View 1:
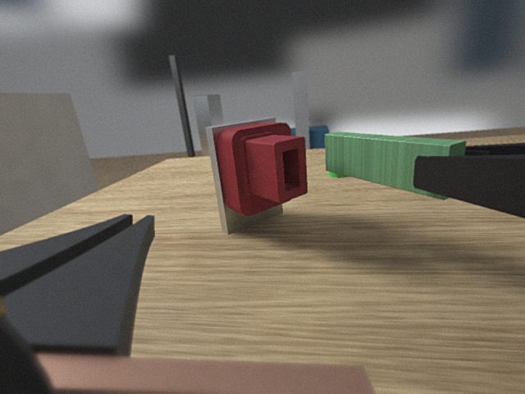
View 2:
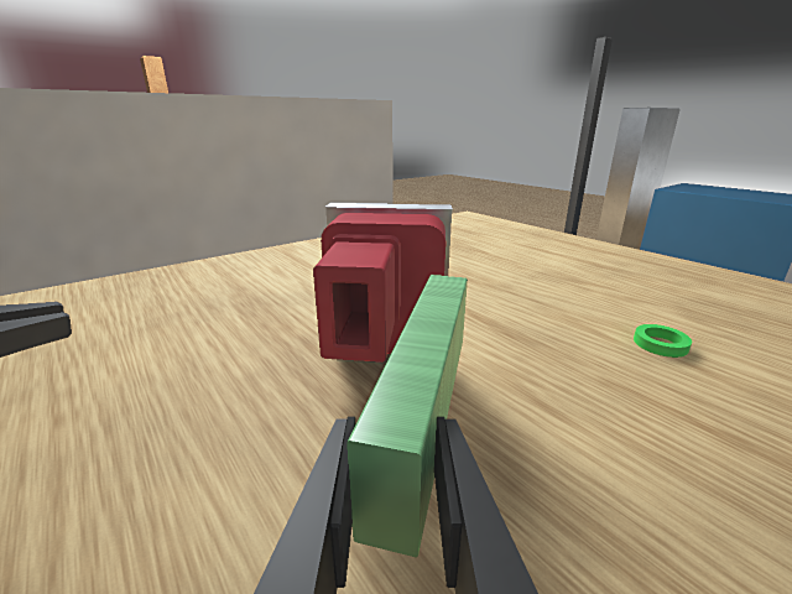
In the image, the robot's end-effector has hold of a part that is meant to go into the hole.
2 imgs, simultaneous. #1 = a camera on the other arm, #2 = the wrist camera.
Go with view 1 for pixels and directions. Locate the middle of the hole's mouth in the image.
(292, 170)
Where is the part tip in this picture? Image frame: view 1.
(332, 151)
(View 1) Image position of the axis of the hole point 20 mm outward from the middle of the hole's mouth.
(315, 174)
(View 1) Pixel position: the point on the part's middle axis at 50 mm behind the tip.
(393, 161)
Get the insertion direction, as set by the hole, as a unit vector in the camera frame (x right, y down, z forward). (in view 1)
[-0.60, -0.21, 0.77]
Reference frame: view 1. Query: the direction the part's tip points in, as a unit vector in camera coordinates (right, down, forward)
[-0.48, -0.25, 0.84]
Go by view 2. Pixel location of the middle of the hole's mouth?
(350, 316)
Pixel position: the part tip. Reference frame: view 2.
(446, 310)
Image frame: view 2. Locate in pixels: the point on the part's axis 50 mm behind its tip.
(419, 392)
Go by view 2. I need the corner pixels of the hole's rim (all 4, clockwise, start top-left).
(331, 283), (367, 284), (369, 347), (335, 345)
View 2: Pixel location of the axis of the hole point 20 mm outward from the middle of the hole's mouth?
(338, 342)
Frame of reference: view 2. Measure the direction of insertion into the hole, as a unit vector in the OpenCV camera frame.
[0.10, -0.40, 0.91]
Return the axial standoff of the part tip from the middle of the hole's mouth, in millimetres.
3.2 mm
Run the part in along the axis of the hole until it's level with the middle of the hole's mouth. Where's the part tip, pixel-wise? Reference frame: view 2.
(446, 306)
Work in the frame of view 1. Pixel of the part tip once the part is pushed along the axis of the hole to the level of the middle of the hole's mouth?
(328, 151)
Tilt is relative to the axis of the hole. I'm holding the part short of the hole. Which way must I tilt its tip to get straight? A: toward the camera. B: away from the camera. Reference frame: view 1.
A
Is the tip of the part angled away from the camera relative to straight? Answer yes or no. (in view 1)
yes
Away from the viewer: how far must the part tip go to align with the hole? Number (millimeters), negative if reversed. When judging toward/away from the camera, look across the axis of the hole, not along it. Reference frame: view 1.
-33.1
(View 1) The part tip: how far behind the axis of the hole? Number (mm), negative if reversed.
33.1
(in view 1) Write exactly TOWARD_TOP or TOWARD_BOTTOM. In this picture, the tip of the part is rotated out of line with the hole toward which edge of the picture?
TOWARD_TOP
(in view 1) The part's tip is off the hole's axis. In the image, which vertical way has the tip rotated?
Up
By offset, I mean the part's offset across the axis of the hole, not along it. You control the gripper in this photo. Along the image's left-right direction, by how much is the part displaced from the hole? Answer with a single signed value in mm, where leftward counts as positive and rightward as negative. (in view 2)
-34.5 mm
